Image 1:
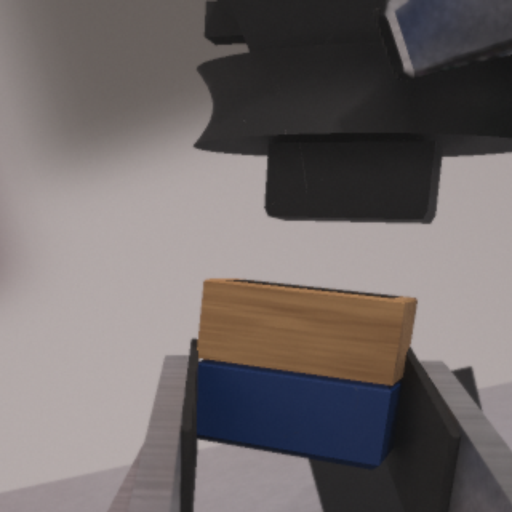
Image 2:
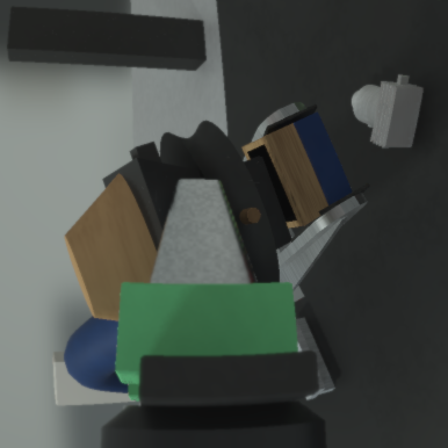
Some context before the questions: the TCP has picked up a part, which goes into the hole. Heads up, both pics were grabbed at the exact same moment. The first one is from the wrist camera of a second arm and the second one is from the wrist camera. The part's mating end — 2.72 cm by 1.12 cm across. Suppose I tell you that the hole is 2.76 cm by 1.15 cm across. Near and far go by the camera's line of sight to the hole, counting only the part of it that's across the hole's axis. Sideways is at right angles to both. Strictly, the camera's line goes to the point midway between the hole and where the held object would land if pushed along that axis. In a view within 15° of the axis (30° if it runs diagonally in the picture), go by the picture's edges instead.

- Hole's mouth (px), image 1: [312, 288]
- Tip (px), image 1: [349, 220]
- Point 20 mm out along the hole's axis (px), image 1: [329, 159]
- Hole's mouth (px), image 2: [271, 185]
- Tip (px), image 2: [267, 200]
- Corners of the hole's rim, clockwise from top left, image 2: [246, 151], [264, 143], [297, 220], [277, 223]
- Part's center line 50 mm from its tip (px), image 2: [115, 263]
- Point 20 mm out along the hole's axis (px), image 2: [224, 209]
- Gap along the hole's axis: 1.16 cm
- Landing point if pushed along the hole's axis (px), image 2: [294, 185]
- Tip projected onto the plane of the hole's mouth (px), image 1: [339, 288]

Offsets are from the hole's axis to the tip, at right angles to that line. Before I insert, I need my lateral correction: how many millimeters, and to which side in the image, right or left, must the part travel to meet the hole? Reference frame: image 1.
4.6 mm, left

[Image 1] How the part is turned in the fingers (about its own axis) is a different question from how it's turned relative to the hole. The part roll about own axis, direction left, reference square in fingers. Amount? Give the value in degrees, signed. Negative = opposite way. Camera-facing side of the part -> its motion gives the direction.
28

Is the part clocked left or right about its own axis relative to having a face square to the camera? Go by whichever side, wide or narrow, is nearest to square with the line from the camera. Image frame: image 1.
Left

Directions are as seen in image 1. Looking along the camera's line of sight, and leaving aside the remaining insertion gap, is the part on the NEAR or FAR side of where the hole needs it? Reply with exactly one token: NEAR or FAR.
FAR

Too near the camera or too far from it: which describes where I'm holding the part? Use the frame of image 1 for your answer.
Too far from it.

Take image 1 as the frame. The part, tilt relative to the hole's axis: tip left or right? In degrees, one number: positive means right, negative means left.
3

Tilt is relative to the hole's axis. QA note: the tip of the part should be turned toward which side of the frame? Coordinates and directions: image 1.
Left

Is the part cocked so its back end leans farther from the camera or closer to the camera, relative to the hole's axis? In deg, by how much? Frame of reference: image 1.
Farther, 1°

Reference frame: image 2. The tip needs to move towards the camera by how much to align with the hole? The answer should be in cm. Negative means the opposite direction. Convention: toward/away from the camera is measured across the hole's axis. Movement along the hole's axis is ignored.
-1.13
